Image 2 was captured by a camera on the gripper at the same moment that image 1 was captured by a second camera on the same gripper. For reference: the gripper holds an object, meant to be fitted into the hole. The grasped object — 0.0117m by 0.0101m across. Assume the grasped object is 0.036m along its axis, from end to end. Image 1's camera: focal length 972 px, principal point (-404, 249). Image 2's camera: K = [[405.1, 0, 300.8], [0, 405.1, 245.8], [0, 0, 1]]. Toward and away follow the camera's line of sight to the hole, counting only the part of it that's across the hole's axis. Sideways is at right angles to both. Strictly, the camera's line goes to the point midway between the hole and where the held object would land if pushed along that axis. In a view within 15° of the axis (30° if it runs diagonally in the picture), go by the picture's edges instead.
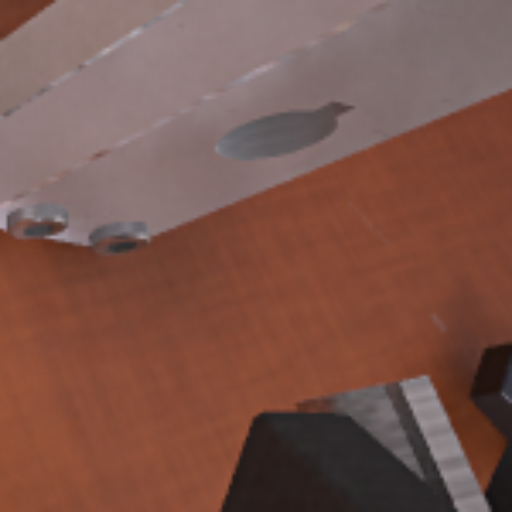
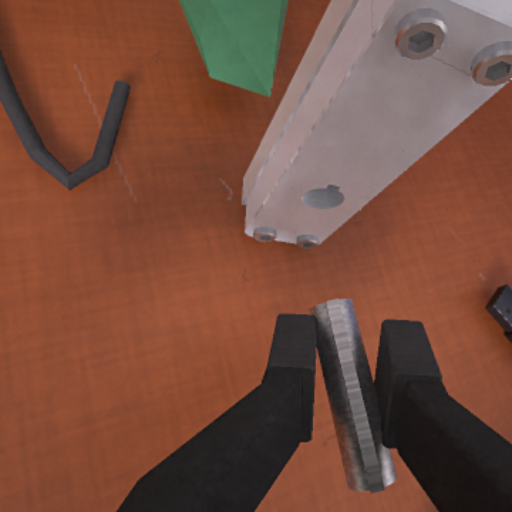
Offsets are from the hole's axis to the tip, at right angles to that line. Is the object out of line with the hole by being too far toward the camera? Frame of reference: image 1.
No

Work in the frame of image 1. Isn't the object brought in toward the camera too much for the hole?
No

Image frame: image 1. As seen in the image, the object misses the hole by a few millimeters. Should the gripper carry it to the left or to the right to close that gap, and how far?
To the left, 0.8 mm

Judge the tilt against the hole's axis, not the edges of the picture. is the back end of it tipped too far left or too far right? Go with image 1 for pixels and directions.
right

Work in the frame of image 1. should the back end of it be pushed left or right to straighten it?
left

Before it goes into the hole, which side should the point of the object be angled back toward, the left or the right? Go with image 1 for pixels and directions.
It should be angled back toward the right.

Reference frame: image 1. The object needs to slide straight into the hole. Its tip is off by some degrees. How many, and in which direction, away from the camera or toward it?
12 degrees, toward the camera.

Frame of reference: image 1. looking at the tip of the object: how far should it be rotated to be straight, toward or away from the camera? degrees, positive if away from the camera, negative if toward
+12°

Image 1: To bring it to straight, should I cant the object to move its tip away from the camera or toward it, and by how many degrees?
Tip away from the camera, 12°
